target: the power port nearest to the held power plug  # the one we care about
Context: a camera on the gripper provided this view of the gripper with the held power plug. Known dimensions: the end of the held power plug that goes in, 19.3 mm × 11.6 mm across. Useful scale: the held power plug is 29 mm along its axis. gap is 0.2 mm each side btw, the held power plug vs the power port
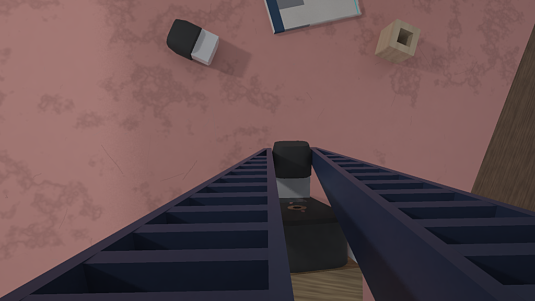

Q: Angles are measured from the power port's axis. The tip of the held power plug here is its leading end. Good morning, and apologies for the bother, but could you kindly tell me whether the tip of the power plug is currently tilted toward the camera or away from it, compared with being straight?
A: Away

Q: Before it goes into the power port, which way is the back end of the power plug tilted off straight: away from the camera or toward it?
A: The back end is tilted 14° toward the camera.

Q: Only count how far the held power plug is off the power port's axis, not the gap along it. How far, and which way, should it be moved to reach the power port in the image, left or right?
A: 2.4 mm left

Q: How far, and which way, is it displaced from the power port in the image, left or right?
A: 2.4 mm right

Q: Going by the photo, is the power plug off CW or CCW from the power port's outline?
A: It's off 10° CW.

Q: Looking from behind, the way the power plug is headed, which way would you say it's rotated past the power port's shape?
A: Clockwise.

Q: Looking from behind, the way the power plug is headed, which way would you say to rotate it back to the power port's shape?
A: Counterclockwise.
